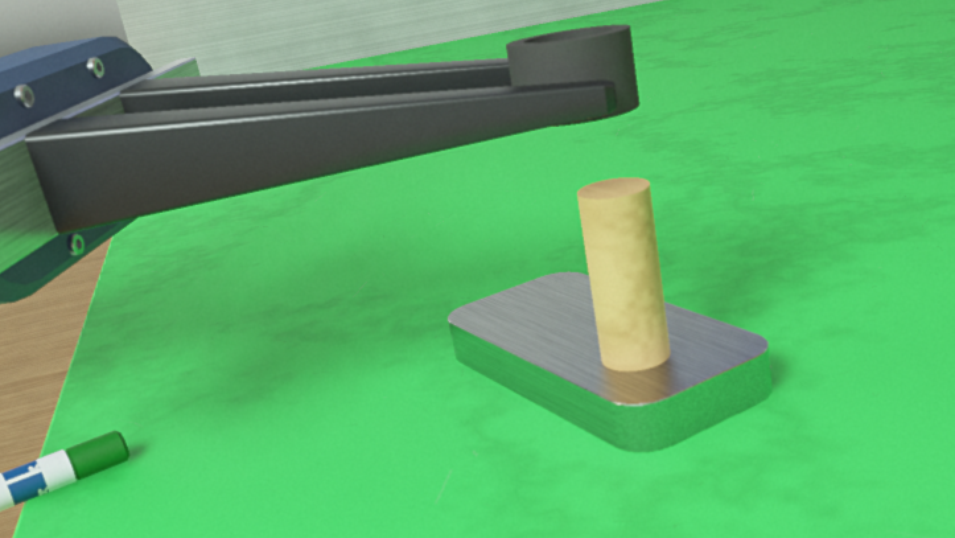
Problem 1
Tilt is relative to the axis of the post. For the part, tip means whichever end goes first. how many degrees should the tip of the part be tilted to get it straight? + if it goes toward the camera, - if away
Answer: -2°
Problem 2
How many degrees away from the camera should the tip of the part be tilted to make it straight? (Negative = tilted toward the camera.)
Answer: 2°
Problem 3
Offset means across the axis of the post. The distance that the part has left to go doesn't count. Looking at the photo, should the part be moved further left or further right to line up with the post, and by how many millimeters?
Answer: Further right, 5.6 mm
